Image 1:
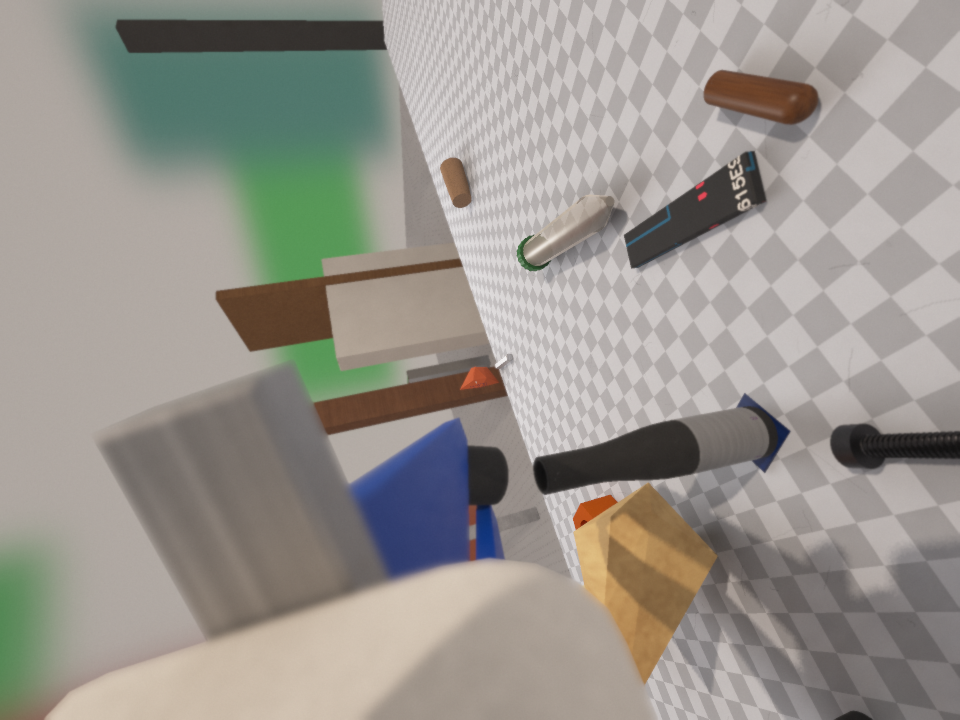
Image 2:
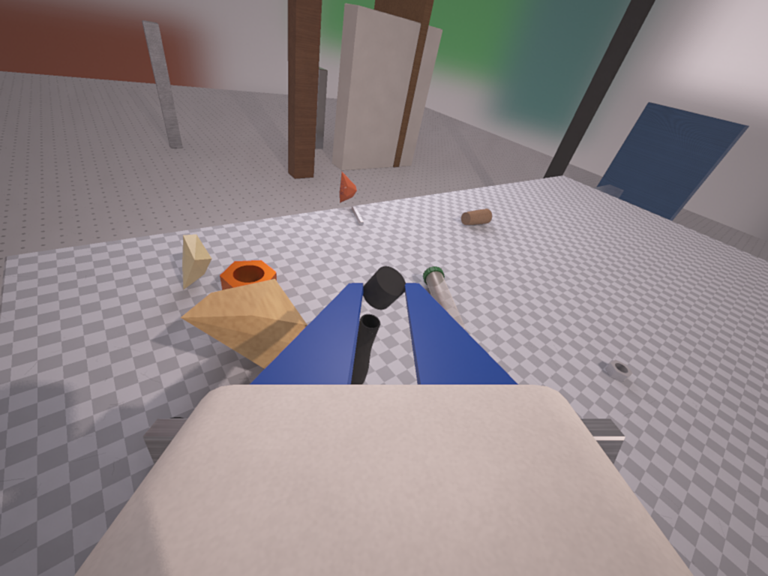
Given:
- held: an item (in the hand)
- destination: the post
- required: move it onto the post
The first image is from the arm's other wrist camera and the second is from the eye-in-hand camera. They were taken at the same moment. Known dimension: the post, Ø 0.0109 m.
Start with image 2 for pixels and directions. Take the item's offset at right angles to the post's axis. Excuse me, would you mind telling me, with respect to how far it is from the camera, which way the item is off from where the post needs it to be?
Too far from the camera
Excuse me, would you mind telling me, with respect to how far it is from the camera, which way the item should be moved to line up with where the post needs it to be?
Nearer the camera
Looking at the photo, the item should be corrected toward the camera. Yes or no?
Yes
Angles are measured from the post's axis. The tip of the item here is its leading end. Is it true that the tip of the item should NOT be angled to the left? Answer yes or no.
yes
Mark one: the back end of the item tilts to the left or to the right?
right
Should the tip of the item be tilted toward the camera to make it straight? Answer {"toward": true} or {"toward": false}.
{"toward": true}
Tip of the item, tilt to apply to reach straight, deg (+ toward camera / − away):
7°
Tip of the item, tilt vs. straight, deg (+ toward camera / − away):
-7°
